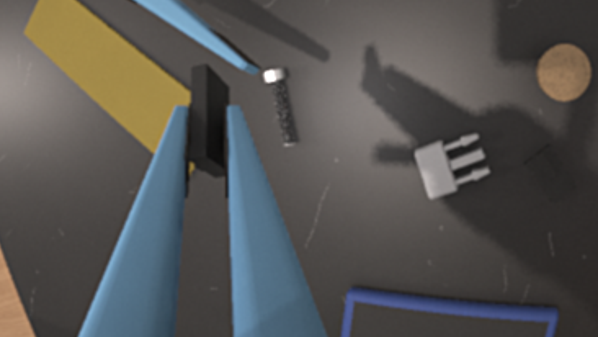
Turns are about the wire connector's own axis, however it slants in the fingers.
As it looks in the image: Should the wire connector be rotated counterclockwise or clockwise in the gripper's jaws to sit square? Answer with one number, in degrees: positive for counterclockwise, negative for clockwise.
-25
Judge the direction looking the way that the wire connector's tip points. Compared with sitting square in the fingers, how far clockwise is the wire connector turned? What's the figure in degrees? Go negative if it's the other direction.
-25
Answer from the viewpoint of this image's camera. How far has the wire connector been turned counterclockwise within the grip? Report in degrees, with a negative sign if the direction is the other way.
+25
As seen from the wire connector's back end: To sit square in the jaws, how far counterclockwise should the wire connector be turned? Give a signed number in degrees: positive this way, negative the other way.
-25
